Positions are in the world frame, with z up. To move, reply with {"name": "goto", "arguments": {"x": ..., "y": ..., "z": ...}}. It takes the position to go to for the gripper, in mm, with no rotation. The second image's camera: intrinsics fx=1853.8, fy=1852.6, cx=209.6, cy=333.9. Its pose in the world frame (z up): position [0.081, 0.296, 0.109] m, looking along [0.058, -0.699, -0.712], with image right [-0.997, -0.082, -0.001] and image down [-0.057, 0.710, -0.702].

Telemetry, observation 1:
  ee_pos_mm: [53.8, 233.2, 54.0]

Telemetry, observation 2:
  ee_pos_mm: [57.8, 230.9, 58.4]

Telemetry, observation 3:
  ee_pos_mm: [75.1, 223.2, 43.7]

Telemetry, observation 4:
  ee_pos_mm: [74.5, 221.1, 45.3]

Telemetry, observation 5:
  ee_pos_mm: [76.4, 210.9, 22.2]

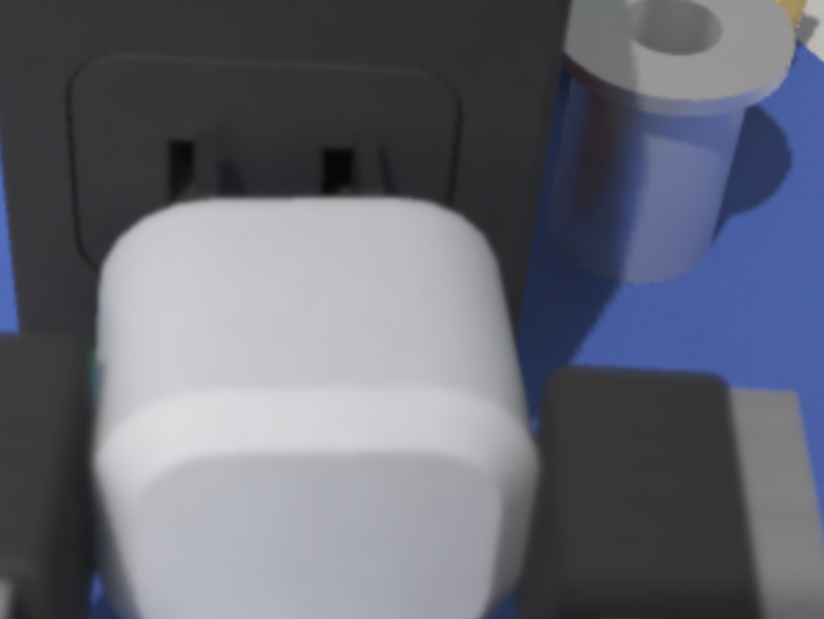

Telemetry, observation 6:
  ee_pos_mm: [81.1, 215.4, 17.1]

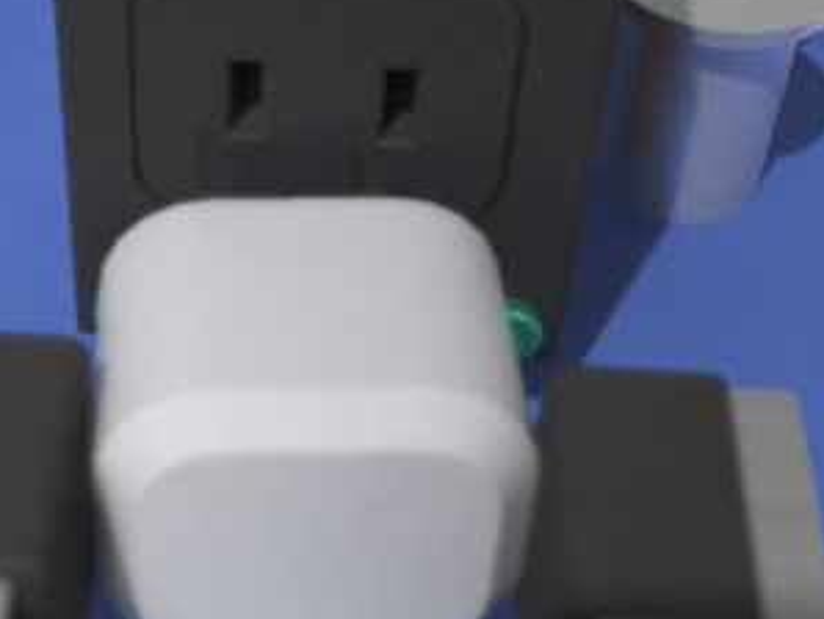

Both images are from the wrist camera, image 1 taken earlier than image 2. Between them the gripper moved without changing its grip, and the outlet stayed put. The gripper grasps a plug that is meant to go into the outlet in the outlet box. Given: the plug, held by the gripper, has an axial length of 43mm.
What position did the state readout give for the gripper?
[81.1, 215.4, 17.1]

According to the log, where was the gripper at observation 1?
[53.8, 233.2, 54.0]
